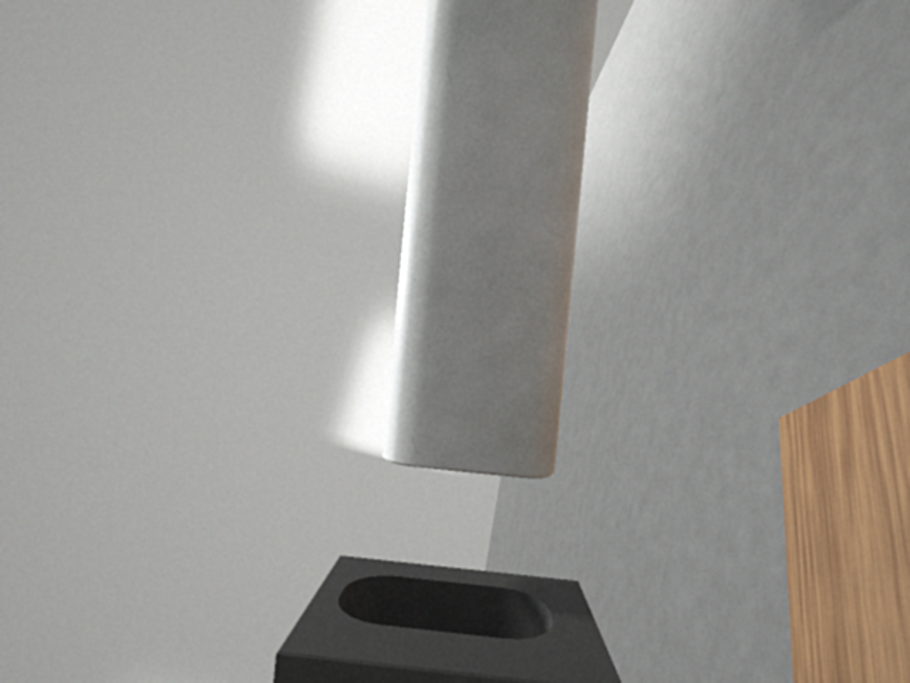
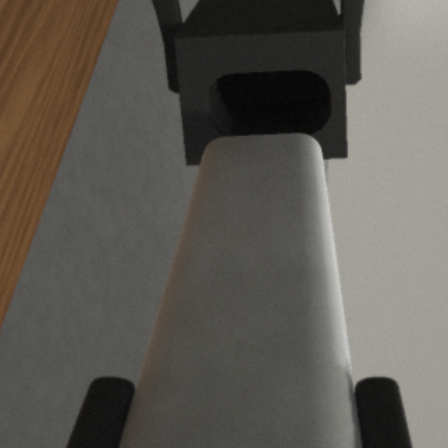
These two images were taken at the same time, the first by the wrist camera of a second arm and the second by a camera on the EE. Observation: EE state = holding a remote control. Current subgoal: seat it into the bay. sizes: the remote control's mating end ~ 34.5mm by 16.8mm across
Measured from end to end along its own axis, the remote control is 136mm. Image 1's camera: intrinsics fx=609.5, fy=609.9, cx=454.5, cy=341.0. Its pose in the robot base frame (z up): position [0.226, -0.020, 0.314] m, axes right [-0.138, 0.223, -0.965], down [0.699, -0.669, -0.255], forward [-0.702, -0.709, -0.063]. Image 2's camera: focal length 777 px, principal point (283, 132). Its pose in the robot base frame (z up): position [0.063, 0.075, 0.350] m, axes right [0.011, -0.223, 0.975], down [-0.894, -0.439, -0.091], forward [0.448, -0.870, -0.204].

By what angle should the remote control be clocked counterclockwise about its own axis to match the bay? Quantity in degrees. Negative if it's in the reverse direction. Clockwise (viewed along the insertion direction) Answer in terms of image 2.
0
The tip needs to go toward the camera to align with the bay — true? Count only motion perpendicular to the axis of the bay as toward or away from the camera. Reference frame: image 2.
yes
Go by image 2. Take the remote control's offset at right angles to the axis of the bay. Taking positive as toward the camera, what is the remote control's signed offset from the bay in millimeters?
-10.0 mm
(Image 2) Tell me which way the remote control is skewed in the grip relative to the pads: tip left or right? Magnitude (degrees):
0°
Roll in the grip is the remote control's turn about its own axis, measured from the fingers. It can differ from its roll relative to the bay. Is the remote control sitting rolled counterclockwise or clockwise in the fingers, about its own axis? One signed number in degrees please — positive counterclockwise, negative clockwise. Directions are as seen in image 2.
3
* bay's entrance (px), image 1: (445, 604)
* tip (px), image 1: (468, 464)
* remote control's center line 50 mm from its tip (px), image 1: (491, 218)
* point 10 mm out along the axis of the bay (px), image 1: (450, 551)
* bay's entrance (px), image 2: (269, 105)
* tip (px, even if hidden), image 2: (262, 161)
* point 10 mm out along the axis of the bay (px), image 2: (268, 114)
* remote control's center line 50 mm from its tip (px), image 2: (257, 238)
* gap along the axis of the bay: 0.0245 m
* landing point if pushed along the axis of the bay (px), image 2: (264, 134)
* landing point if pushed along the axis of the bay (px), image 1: (457, 584)
